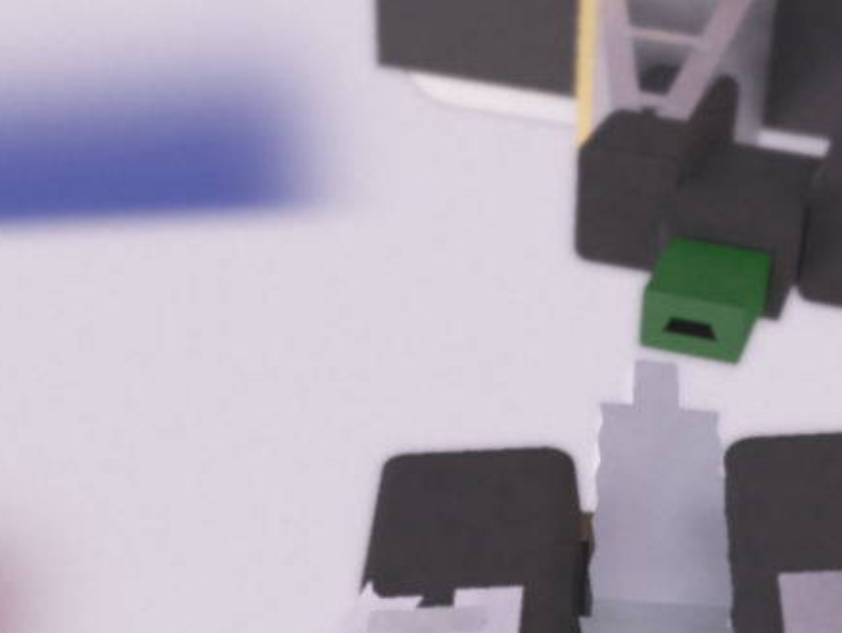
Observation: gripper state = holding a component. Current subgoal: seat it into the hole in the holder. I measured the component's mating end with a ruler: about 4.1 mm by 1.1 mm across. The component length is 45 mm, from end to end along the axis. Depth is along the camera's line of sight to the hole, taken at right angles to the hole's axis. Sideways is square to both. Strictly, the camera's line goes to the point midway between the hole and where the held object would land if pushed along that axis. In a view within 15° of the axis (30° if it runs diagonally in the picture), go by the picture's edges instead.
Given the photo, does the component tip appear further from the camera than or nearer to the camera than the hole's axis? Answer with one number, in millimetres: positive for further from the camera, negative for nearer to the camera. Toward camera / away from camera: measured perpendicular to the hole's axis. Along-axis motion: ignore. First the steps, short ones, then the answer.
Tip at (655, 366), hole at (690, 328)
Gap along the axis ≈ 17.5 mm
Pushed straight in, it lands at (711, 261)
Its miss has a component of 68.7 px nearer to the camera
Scale that way ≈ 10.66 px/mm
Offset = 68.7 / 10.66 = 6.4 mm
Final answer: -6.4

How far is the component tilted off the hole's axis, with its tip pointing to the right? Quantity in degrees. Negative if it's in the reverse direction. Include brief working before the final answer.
Tip at (655, 366)
20 mm back along its center line: (656, 545)
If it were straight, that would be at (563, 534)
The difference has a component of 86.8 px to the right
At about 17.59 px/mm, that's 86.8 / 17.59 = 4.9 mm
Its rear end leans asin(4.9 / 20) = 14° that way, so its tip points to the left
Final answer: -14

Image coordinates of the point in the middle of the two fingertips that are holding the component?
(654, 513)

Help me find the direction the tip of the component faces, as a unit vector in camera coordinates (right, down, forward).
[-0.02, -0.49, 0.87]
